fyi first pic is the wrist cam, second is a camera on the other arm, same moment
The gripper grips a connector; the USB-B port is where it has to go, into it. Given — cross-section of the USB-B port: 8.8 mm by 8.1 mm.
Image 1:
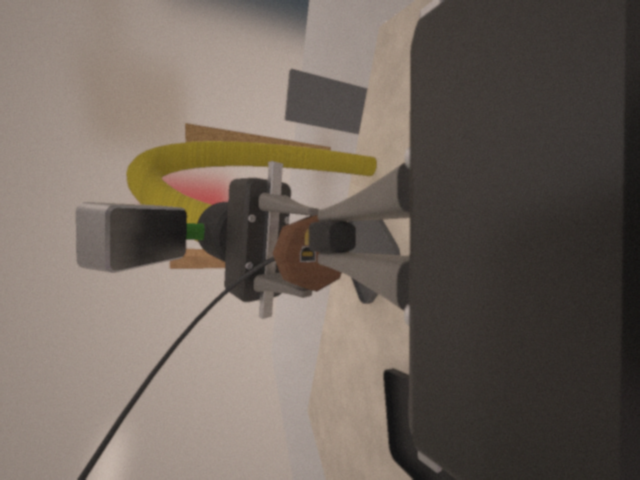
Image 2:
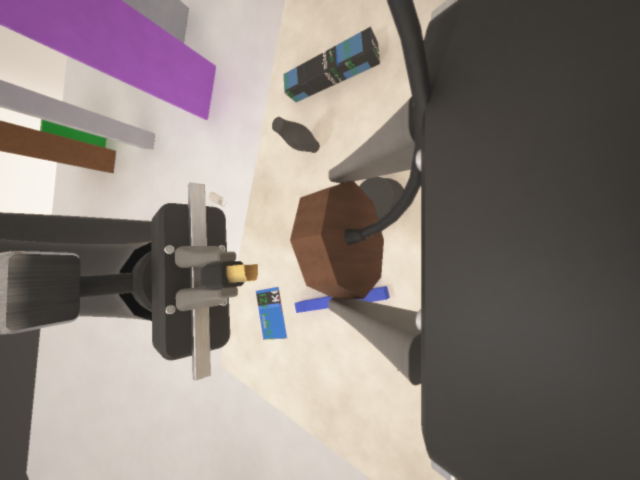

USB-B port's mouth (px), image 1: (307, 254)
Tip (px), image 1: (313, 236)
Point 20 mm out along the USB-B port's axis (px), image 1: (324, 256)
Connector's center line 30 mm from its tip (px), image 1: (343, 237)
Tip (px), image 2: (251, 272)
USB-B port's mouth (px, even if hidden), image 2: (315, 242)
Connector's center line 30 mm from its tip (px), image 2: (210, 275)
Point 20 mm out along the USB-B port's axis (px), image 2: (280, 247)
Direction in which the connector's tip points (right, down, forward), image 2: [0.83, -0.12, -0.54]
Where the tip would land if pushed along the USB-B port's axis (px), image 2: (299, 268)
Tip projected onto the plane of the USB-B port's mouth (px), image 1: (291, 236)

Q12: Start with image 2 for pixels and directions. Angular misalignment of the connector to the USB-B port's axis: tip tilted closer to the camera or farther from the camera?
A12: Farther

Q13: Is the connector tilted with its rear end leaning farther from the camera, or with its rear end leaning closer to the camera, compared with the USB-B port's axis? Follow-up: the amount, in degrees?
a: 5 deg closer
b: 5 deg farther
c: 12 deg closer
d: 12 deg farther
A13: a

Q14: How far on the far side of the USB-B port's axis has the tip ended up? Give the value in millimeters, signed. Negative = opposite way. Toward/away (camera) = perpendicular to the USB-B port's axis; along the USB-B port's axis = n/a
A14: -10.9

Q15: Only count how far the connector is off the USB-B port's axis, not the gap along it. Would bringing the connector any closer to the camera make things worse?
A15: Yes

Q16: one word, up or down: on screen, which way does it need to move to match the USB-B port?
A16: up

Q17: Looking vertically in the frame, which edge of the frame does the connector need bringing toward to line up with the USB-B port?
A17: The top edge

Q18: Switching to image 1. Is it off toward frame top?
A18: Yes
